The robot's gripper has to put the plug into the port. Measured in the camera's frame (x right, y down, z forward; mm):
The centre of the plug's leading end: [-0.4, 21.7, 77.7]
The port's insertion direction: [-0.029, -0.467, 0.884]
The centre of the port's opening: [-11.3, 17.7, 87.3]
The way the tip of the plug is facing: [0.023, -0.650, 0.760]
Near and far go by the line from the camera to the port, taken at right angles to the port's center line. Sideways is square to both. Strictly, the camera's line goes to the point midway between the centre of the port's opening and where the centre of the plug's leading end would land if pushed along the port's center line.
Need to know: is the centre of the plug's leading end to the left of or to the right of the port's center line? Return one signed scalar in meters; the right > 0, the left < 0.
0.0104
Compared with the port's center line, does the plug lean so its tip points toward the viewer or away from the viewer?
Toward
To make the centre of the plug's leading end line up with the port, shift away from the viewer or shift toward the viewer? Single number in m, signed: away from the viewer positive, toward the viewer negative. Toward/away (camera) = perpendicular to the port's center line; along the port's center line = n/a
0.0016
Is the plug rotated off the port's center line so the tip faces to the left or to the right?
Right
